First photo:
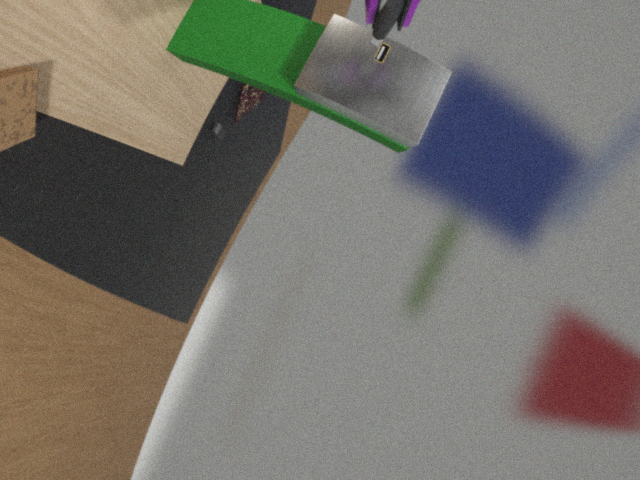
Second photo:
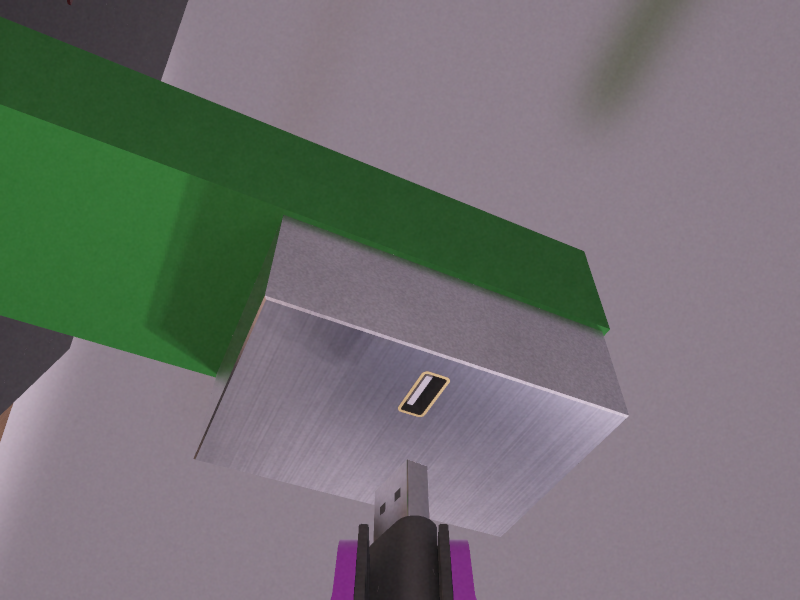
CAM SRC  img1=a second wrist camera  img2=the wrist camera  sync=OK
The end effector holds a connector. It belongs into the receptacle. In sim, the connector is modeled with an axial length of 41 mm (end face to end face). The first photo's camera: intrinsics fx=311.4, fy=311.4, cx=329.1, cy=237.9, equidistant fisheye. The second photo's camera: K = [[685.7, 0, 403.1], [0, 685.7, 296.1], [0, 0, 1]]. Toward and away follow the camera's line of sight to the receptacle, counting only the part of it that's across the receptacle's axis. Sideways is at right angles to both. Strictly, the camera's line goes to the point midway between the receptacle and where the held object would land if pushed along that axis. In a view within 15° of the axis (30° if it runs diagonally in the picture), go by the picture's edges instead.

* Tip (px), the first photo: [379, 37]
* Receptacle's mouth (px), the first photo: [382, 52]
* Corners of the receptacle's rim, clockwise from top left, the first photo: [382, 43], [390, 46], [381, 62], [374, 59]
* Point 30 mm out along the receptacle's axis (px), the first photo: [391, 33]
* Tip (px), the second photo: [400, 478]
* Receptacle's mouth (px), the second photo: [423, 394]
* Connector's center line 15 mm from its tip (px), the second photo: [400, 554]
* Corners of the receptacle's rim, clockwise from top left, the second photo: [425, 372], [447, 379], [421, 415], [399, 409]
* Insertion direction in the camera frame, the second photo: [0.00, -0.65, 0.76]
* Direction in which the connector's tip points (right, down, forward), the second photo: [-0.01, -0.66, 0.75]
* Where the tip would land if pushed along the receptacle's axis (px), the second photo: [400, 391]
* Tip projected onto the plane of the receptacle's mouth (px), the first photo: [374, 50]

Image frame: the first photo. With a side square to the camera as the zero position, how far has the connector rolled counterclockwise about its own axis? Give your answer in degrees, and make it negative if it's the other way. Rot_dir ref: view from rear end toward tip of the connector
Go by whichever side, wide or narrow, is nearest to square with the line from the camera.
-12

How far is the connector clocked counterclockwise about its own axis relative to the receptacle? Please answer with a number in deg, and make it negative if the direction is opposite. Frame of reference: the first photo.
-6

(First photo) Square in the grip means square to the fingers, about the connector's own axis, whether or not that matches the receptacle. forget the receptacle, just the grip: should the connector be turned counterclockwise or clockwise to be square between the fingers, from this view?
counterclockwise

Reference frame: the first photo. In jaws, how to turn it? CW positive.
-31°

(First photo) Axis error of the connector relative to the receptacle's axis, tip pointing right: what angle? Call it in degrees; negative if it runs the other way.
0

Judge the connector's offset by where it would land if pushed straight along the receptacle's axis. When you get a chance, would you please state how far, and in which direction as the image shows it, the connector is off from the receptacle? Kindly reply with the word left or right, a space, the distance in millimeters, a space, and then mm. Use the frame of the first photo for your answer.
left 4.8 mm

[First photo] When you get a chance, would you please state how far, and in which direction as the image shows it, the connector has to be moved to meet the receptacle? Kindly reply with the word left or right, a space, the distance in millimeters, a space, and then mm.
right 4.8 mm

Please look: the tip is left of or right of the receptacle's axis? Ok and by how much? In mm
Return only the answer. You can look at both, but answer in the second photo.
4.7 mm left

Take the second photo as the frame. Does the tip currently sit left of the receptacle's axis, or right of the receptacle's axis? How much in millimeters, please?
4.7 mm left

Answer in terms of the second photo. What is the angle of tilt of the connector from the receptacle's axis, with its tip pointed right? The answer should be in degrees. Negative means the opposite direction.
0
